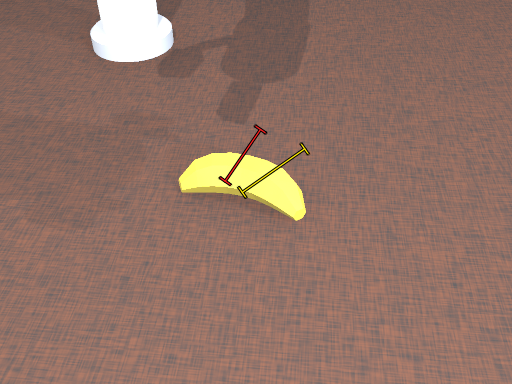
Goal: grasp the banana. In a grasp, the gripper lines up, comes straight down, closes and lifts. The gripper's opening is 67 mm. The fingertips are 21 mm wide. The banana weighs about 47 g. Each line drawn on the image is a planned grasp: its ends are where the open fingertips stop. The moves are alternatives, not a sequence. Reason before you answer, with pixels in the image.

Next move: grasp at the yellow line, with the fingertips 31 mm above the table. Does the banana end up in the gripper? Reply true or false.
Open fingertips: [242, 192] and [304, 148]
Way in: clear.
Between the pads: nothing. They close 4 mm short of it.
Answer: false

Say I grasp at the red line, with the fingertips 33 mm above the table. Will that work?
Open fingertips: [225, 181] and [260, 129]
Way in: clear.
Between the pads: nothing. They close 5 mm short of it.
Answer: No
